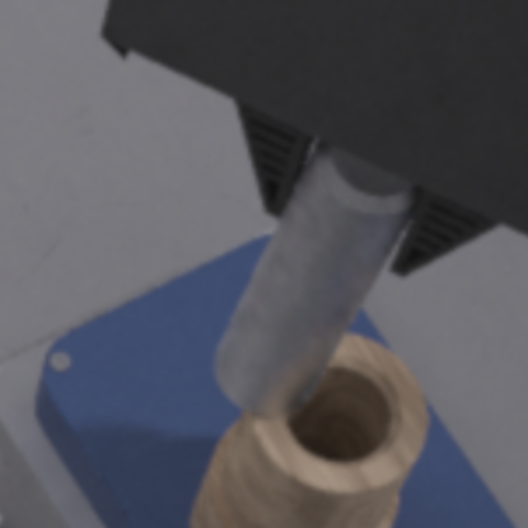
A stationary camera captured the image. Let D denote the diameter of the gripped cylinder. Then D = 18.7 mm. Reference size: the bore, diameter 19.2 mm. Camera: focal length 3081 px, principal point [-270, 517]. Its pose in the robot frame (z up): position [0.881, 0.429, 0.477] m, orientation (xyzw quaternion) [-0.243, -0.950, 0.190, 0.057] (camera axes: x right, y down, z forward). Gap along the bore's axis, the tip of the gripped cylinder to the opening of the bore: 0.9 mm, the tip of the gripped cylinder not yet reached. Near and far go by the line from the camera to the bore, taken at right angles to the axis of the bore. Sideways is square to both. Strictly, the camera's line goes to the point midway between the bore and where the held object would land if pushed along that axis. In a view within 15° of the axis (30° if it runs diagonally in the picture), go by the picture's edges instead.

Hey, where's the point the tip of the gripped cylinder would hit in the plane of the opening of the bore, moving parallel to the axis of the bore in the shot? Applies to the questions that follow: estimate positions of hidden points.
[262, 374]
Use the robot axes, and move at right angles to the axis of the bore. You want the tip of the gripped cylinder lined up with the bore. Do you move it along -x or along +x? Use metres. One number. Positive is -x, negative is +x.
0.0083
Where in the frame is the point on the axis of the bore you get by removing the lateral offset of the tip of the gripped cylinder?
[340, 408]
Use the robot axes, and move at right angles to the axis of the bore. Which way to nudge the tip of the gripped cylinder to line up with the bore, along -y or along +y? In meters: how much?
0.0126 m +y
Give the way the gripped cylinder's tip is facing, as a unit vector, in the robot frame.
[0.02, -0.04, -1.00]
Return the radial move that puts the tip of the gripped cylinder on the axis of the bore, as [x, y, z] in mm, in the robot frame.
[-8.3, 12.6, 0.0]
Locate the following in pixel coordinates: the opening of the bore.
[339, 410]
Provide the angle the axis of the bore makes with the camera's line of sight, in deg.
27.5
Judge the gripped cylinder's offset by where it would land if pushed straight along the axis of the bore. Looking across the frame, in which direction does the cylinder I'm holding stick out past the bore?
To the left.
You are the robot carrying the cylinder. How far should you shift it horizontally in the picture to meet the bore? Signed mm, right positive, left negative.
+15.1 mm
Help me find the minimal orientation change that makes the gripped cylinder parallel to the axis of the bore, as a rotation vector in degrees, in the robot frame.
[2, 1, 0]
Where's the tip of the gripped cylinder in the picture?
[263, 372]
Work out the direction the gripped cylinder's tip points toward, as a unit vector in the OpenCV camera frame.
[-0.05, 0.36, 0.93]
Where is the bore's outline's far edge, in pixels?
[358, 367]
